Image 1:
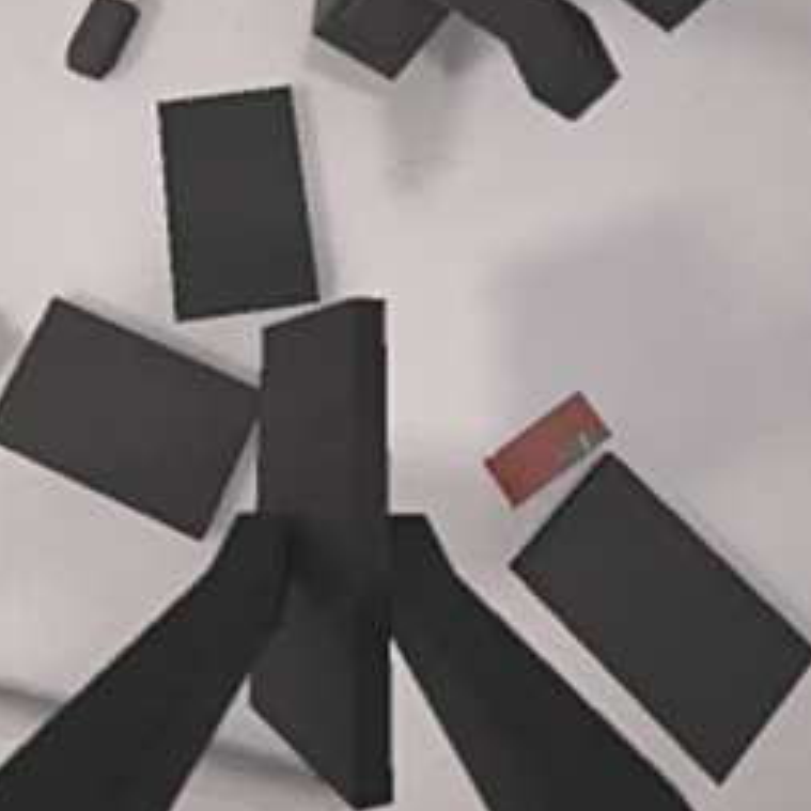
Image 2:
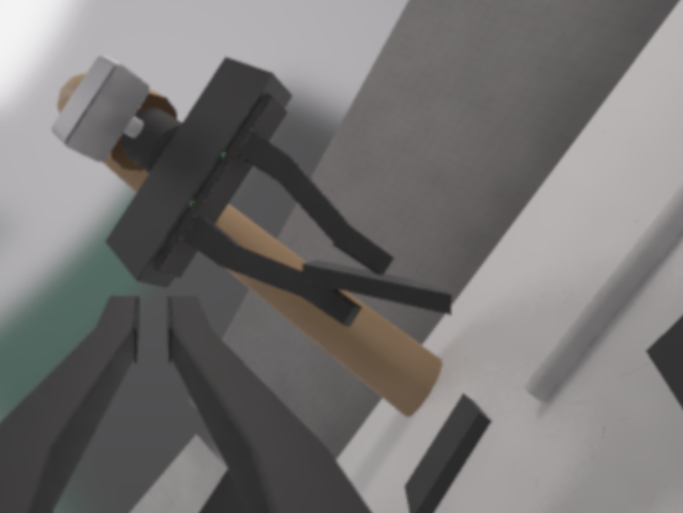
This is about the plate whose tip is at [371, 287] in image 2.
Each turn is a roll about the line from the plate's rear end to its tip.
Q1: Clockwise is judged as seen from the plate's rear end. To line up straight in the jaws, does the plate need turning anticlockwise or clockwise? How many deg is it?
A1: anticlockwise, 26°

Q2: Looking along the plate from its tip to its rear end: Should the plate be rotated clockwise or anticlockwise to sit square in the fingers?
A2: clockwise
